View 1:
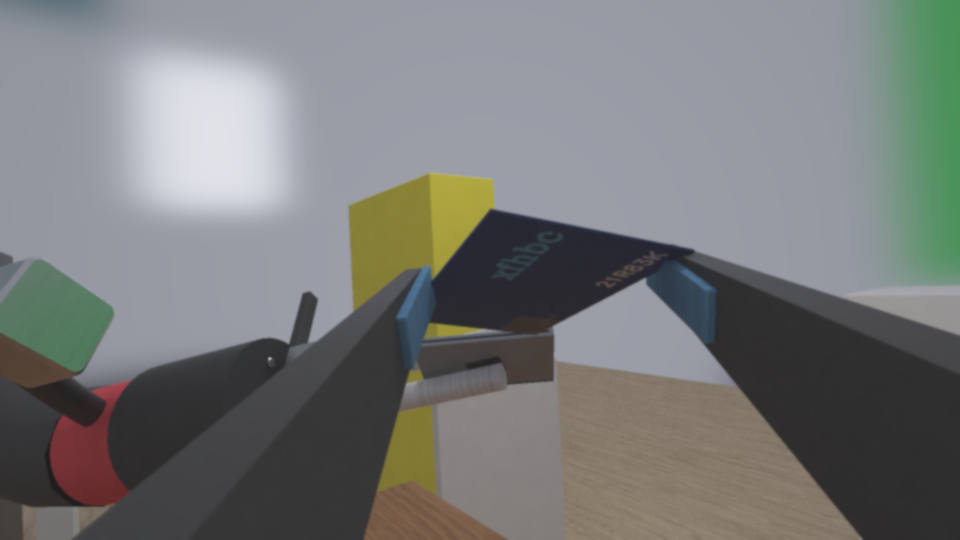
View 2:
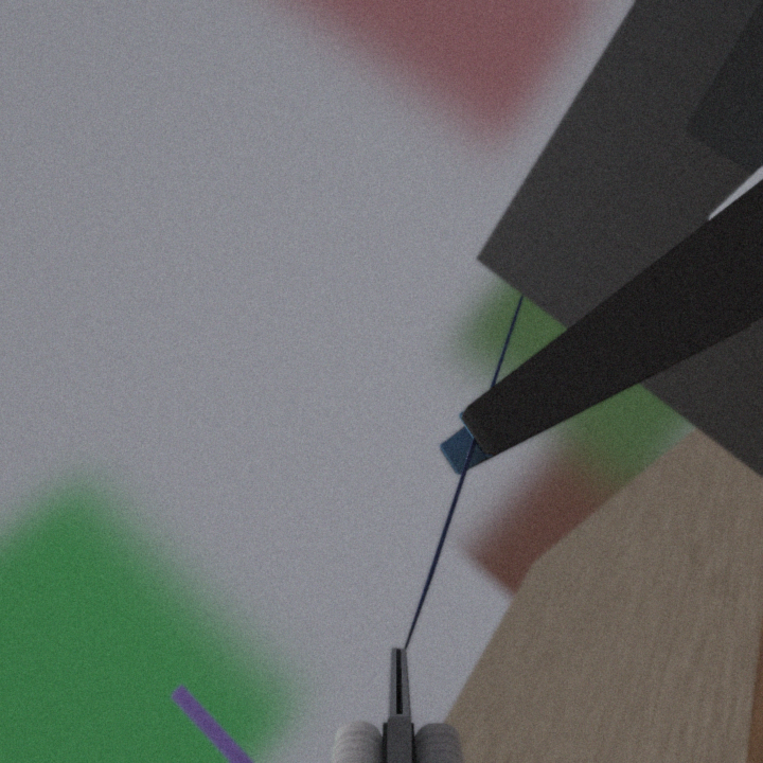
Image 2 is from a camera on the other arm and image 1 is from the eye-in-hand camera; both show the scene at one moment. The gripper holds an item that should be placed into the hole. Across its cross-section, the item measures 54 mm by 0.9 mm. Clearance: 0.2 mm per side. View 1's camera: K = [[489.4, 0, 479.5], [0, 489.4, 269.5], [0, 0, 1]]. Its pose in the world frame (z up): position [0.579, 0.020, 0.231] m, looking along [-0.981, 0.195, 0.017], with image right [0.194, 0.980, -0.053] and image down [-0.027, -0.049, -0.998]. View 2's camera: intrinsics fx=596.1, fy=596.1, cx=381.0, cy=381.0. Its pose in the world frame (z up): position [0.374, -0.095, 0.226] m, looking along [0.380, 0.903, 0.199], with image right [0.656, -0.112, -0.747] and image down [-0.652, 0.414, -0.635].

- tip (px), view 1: (471, 326)
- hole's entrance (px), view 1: (482, 336)
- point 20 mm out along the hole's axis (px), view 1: (476, 306)
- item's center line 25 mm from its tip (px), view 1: (497, 308)
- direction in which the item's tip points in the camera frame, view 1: [-0.36, 0.35, 0.87]
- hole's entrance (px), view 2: (398, 675)
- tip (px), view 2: (416, 618)
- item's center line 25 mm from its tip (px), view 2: (446, 524)
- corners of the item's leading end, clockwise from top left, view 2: (427, 578), (432, 579), (407, 648), (404, 646)
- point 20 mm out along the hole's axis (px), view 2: (399, 584)
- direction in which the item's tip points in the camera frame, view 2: [-0.35, 0.73, -0.59]
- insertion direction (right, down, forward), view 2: [-0.01, 0.98, -0.21]
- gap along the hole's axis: 13.0 mm
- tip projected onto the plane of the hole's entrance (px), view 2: (416, 678)
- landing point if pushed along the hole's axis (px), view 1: (475, 345)

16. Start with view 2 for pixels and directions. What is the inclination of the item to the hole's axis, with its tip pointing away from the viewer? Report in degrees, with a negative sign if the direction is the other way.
-28

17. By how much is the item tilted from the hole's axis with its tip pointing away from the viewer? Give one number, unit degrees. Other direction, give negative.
-28

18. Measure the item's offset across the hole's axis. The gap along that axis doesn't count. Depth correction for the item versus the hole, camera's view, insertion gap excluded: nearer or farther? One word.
farther

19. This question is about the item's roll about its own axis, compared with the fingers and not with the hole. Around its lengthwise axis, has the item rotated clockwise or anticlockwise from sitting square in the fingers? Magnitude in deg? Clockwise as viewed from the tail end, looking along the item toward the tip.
5° clockwise

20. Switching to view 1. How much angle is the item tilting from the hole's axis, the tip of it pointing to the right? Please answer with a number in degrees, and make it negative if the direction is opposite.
-23

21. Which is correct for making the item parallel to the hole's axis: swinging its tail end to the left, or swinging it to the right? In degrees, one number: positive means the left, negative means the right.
23
